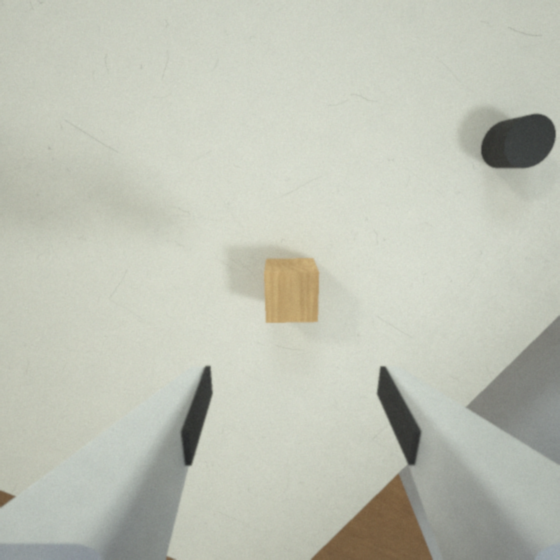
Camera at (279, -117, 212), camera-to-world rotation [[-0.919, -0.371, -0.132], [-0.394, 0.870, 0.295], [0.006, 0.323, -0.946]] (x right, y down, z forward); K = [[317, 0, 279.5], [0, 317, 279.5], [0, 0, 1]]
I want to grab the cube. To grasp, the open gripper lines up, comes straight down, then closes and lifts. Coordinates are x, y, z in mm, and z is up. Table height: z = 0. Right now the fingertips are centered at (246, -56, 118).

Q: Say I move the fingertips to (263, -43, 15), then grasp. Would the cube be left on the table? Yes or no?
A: Yes
